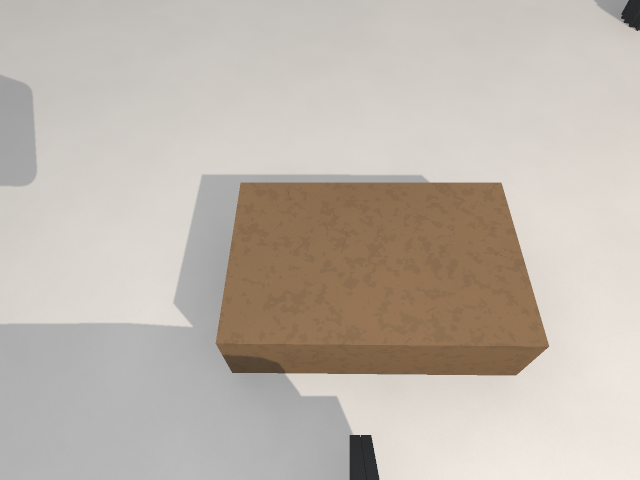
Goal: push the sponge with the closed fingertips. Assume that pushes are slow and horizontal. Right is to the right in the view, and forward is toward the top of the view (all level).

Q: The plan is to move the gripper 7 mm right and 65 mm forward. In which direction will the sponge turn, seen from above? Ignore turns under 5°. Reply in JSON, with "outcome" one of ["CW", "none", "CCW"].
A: {"outcome": "none"}

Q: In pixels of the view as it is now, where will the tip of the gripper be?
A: [370, 276]

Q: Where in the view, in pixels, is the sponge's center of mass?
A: [371, 274]

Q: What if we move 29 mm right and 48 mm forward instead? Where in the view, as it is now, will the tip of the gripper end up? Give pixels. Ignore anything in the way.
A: [433, 317]

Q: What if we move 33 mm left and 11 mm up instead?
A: [243, 460]

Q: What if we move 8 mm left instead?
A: [333, 465]

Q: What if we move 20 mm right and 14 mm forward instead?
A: [422, 415]
